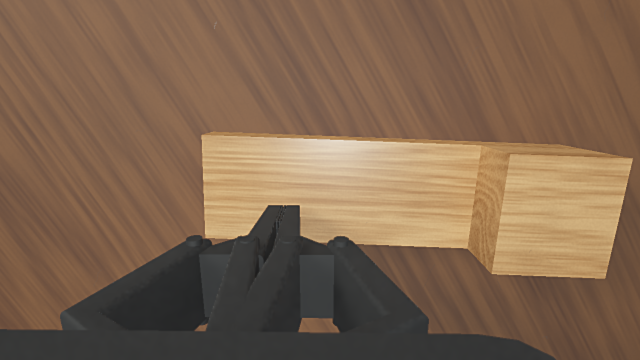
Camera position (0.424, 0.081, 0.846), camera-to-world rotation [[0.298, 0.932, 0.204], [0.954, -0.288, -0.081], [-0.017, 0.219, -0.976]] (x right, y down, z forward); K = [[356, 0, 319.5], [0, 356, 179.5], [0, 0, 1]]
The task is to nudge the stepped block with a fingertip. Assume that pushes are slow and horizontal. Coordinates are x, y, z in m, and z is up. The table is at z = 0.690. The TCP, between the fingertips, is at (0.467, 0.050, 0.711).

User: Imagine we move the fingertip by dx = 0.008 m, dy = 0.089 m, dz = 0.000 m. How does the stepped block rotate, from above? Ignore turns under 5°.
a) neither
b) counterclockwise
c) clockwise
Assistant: a
